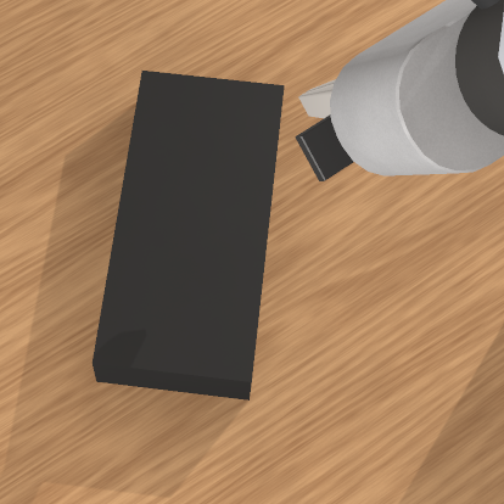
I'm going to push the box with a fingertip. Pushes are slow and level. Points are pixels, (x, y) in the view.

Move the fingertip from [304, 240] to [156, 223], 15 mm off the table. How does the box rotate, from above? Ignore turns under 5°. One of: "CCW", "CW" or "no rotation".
no rotation
